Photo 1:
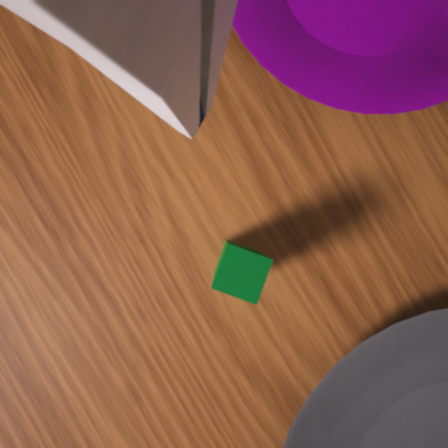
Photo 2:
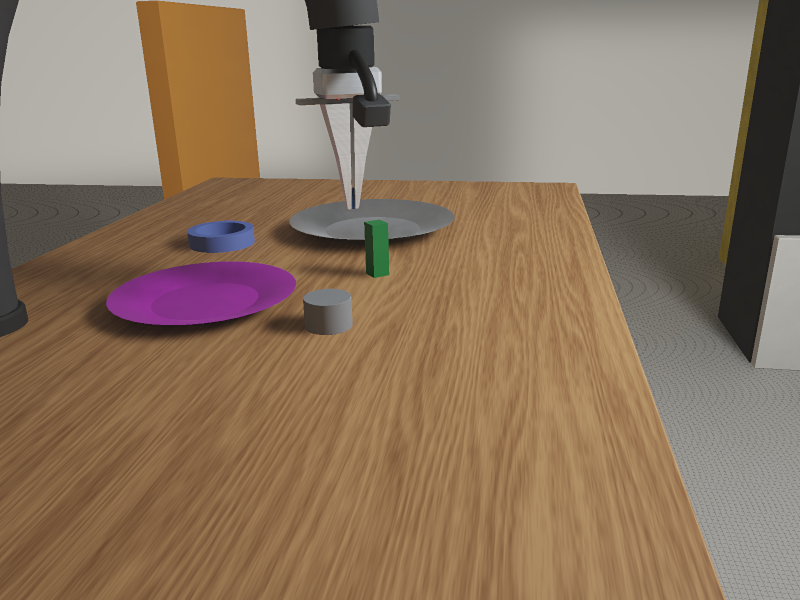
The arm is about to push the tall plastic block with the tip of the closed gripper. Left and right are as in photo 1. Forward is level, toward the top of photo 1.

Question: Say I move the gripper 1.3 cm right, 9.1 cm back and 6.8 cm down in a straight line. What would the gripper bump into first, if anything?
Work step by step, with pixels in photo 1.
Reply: Path of the gripper's tip: (196, 121) to (228, 316)
Height above the table: 10.3 cm to 3.5 cm
After 6.2 cm, a finger hits the tall plastic block at (227, 243).
Answer: The tall plastic block
